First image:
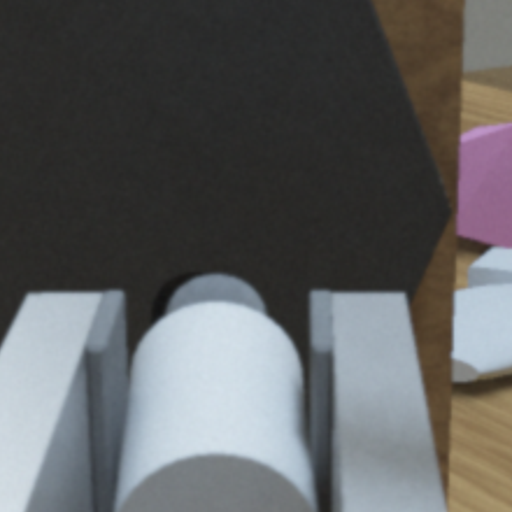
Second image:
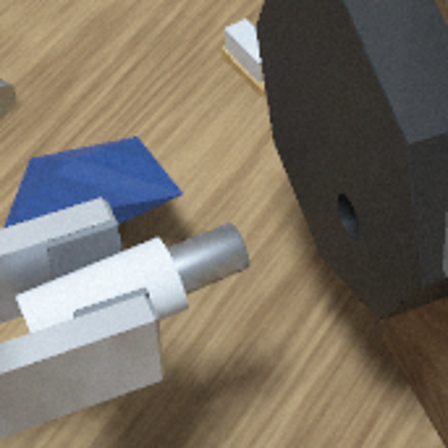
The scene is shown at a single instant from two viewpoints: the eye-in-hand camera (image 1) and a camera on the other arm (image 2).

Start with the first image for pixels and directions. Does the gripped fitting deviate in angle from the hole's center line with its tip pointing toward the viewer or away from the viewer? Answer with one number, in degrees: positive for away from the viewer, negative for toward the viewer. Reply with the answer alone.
-3.1
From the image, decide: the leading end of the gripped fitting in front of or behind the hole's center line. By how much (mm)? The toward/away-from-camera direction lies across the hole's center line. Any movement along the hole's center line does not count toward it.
9.3 mm in front
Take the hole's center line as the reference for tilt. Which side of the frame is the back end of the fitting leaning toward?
Right
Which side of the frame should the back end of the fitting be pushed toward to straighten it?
Left
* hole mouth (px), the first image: (197, 316)
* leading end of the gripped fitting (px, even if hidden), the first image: (216, 320)
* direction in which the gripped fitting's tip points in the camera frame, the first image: [-0.05, -0.43, 0.90]
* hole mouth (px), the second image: (348, 217)
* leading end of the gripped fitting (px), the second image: (239, 244)
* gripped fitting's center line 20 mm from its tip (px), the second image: (154, 280)
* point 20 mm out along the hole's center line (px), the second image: (268, 244)
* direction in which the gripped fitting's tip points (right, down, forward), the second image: [0.91, -0.37, 0.19]
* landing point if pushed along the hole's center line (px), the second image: (358, 204)
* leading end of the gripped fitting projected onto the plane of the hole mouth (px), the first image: (227, 247)
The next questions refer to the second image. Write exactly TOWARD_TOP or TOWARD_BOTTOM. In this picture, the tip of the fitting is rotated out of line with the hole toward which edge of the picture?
TOWARD_TOP
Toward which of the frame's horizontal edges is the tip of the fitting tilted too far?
Toward the top edge
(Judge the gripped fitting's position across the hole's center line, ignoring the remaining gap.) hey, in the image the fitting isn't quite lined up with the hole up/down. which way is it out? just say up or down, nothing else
up
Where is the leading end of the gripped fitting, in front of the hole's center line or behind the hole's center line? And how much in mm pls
9.4 mm in front
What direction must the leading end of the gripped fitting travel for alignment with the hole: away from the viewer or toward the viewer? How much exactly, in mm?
9.4 mm away
